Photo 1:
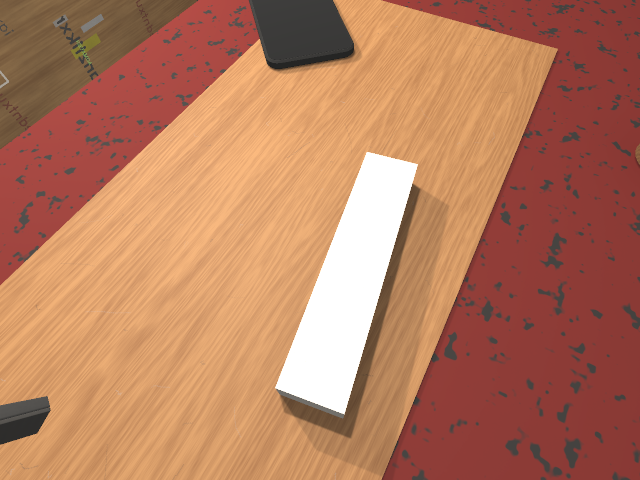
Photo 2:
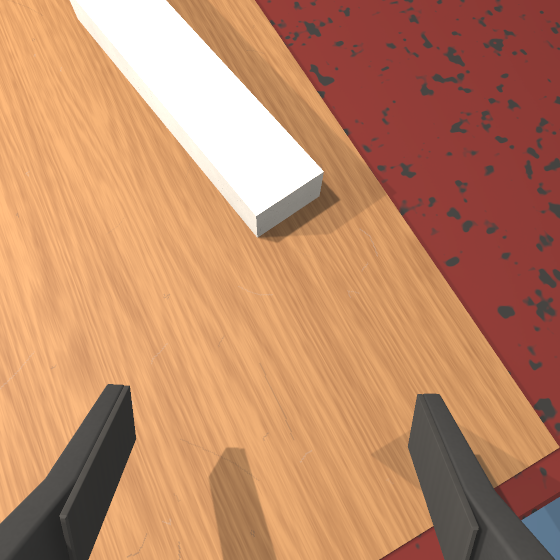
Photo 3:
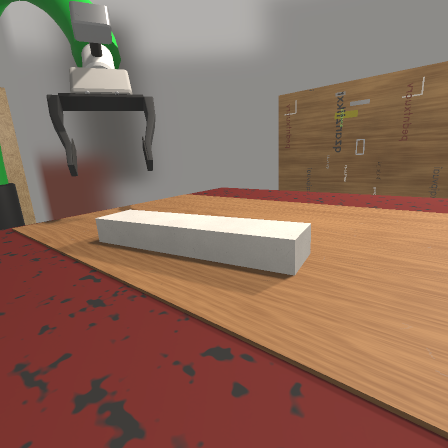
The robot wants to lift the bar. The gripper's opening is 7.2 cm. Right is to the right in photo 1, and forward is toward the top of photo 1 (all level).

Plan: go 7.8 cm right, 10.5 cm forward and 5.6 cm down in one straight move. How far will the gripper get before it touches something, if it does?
About 9.7 cm
